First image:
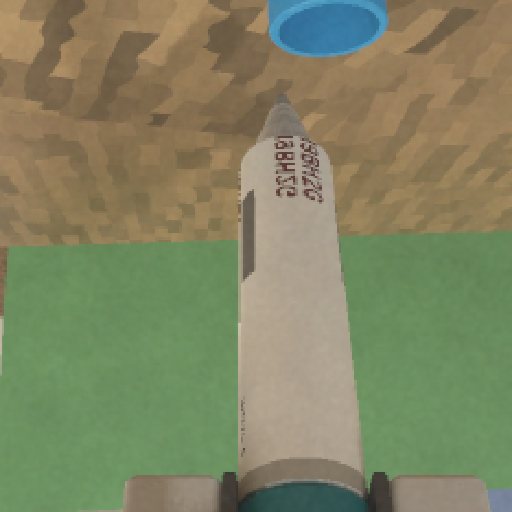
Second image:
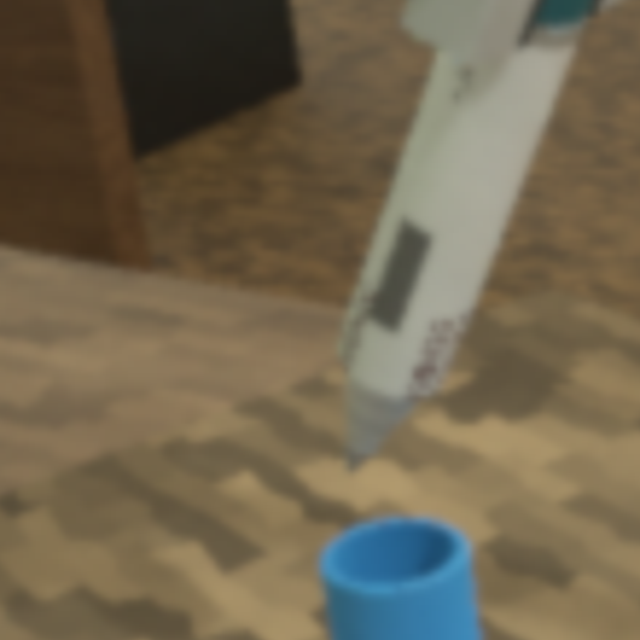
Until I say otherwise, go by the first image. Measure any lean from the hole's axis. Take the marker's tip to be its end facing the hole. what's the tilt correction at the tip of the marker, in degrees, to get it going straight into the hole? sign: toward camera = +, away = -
+27°
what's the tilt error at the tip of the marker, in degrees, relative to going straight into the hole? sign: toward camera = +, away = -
-27°
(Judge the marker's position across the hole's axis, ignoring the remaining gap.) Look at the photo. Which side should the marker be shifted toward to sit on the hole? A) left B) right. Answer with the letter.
B
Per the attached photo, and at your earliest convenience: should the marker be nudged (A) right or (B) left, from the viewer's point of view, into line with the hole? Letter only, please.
A
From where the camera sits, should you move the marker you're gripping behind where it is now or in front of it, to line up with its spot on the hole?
In front
